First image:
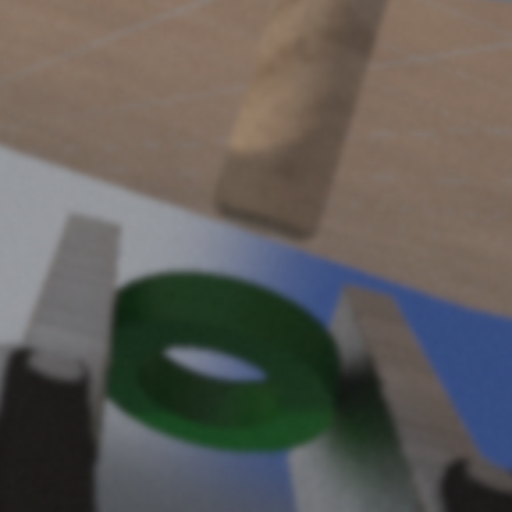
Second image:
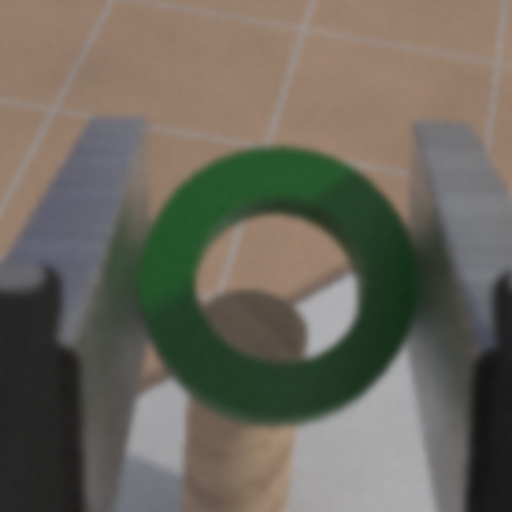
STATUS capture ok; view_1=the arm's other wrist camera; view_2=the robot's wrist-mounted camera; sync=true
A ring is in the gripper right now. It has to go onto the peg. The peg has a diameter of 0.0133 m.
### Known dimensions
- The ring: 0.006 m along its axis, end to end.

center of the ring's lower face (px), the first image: (220, 340)
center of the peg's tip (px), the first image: (261, 228)
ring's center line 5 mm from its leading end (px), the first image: (211, 379)
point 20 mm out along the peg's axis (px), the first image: (210, 391)
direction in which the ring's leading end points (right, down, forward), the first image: [0.23, -0.73, 0.65]
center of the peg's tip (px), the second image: (250, 324)
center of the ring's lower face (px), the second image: (276, 292)
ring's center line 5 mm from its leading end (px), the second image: (279, 281)
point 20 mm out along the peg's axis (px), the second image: (262, 188)
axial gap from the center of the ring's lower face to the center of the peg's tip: 14 mm
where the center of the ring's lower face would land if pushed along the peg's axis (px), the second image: (266, 384)
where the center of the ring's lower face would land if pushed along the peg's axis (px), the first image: (257, 221)

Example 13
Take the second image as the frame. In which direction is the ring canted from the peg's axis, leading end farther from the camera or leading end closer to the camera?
farther

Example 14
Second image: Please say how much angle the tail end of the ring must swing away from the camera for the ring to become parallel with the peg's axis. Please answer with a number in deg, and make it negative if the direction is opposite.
+32

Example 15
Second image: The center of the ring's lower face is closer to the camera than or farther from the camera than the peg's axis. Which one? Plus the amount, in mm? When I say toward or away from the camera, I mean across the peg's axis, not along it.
closer, 9 mm

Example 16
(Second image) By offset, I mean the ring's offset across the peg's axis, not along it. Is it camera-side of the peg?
Yes.

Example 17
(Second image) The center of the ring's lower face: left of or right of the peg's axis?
right

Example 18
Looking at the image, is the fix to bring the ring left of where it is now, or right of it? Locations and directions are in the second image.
The fix is to bring it left.
